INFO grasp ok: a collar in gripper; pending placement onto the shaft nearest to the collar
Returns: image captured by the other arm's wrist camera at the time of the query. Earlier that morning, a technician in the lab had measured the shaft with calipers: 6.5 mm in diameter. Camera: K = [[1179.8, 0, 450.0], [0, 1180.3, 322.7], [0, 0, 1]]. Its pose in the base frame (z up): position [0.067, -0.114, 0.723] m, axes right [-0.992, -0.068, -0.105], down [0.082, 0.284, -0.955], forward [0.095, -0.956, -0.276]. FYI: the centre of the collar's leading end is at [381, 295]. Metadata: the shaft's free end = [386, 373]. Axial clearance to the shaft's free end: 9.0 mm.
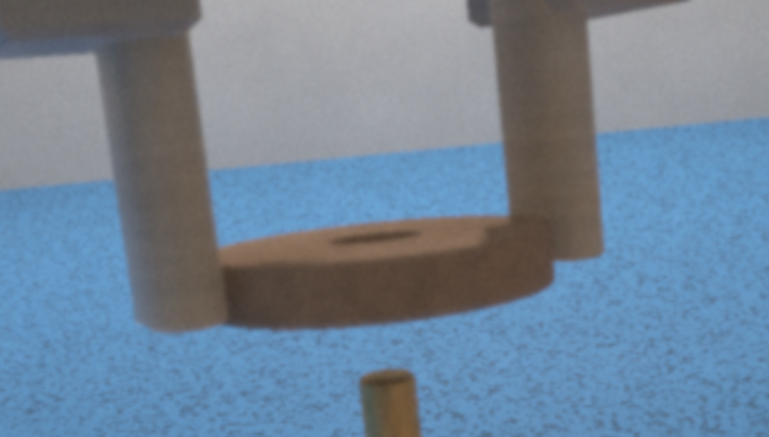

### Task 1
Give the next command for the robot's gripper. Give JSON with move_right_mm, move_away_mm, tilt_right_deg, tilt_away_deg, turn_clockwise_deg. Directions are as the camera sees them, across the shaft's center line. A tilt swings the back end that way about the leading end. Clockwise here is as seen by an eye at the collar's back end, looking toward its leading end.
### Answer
{"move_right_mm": -0.4, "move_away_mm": 0.1, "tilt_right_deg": 0, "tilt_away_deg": 0, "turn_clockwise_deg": 0}

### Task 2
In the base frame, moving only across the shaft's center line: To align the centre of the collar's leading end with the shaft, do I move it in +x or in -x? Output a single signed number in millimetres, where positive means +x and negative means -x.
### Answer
0.4

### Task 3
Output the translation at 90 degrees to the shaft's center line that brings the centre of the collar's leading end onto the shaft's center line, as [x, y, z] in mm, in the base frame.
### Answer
[0.4, 0.0, 0.0]

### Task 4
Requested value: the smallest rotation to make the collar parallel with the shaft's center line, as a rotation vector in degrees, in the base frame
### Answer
[0, 0, 0]

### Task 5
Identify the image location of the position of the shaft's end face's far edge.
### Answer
[386, 368]

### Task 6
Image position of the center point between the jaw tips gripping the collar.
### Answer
[384, 286]

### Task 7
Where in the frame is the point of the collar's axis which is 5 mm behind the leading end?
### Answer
[376, 250]

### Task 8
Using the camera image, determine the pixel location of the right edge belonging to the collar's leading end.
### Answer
[553, 277]

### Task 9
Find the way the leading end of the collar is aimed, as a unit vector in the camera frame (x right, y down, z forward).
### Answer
[0.09, 0.98, 0.18]

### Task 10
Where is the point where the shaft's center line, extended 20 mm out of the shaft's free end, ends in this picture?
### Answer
[367, 197]

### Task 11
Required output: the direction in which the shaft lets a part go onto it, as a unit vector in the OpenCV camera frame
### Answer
[0.10, 0.98, 0.18]

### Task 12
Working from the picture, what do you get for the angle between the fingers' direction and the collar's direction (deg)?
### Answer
0

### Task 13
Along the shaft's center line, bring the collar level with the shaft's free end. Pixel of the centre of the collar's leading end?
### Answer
[389, 373]

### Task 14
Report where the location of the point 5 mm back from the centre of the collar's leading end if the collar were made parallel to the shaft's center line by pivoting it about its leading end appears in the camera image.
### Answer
[376, 251]

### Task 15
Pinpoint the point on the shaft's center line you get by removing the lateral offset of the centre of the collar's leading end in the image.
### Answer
[377, 295]
